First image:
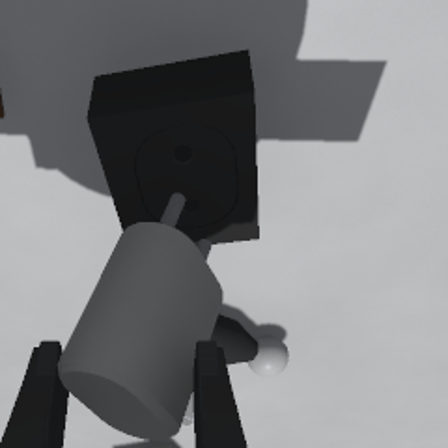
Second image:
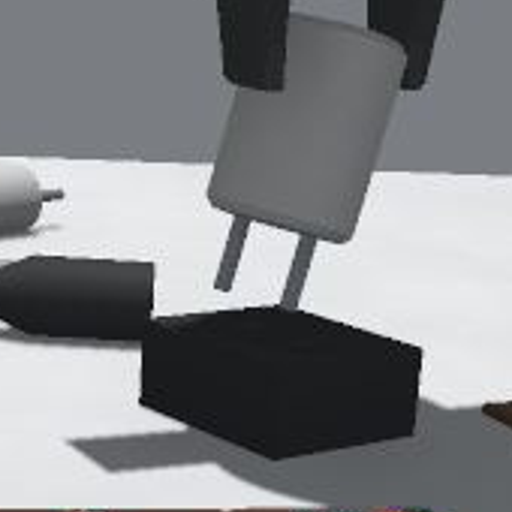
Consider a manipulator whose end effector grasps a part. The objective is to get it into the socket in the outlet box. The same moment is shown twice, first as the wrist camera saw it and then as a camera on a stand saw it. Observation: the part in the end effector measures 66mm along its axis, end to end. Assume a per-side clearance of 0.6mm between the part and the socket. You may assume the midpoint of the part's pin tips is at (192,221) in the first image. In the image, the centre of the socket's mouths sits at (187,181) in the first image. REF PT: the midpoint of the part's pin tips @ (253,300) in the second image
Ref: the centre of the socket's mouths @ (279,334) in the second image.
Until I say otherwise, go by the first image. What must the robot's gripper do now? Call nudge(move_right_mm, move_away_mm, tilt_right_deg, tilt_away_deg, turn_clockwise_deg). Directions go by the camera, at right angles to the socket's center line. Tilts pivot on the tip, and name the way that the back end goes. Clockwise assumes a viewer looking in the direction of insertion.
nudge(-1.5, -10.0, 17, -3, 19)
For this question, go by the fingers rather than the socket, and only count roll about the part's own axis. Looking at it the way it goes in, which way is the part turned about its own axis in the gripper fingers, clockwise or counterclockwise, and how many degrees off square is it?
31° counterclockwise
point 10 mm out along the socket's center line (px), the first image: (187,203)
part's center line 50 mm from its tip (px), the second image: (314,97)
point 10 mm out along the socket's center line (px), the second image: (282,293)
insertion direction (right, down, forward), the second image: [-0.07, 0.94, 0.35]
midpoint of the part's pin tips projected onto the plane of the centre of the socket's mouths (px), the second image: (251,325)
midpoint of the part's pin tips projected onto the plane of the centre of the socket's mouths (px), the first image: (192,207)
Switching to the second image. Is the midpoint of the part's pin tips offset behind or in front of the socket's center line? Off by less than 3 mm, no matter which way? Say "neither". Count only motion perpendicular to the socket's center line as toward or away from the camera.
behind
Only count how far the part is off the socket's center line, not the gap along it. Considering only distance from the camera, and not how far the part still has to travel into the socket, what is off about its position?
It is too far from the camera
